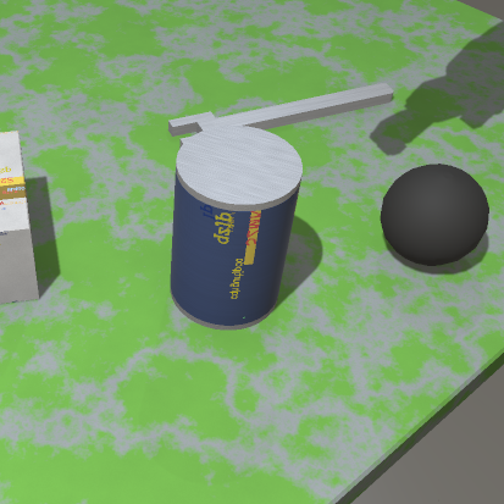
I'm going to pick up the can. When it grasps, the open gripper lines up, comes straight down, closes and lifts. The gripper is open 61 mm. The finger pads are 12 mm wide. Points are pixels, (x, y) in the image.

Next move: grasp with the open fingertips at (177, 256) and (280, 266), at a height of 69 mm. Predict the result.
It slips out as the fingers close.
